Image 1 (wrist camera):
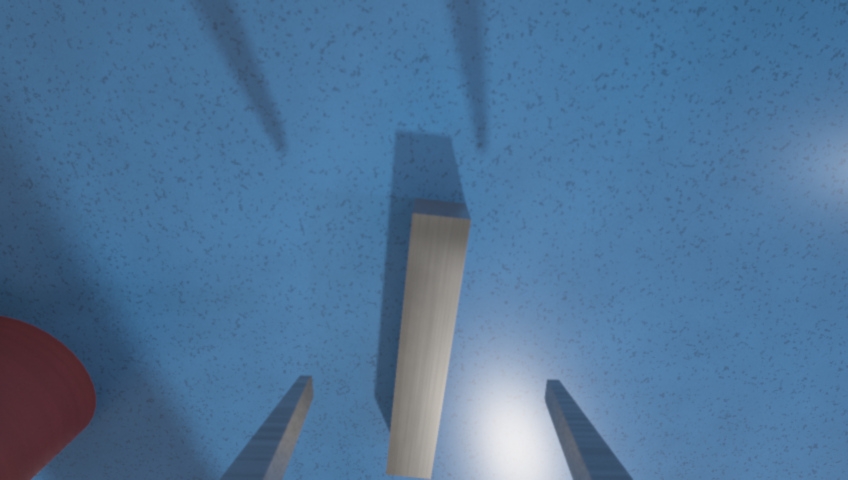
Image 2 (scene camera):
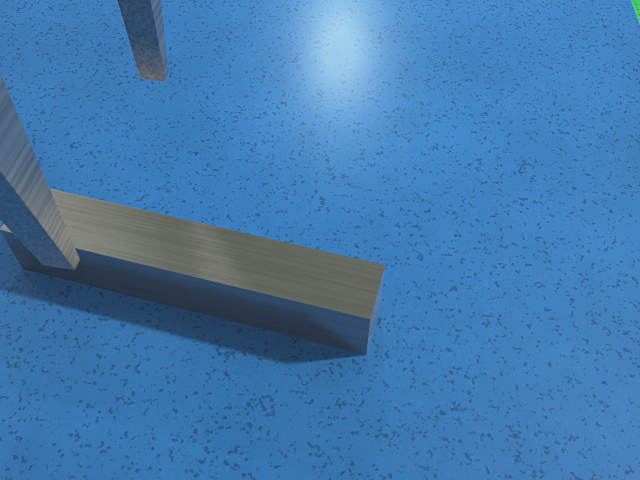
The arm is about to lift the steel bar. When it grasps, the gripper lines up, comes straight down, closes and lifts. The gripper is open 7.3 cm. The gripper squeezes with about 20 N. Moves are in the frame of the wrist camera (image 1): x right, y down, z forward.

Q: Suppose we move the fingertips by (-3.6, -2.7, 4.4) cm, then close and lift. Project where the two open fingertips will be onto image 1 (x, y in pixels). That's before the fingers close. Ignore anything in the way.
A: (256, 284) and (427, 286)

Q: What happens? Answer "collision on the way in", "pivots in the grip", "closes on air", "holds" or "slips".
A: collision on the way in
